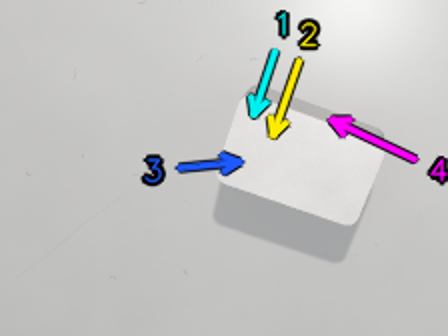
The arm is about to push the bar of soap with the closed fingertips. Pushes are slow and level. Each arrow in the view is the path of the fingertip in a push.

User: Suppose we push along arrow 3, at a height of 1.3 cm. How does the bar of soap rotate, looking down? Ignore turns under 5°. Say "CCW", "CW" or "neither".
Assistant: neither
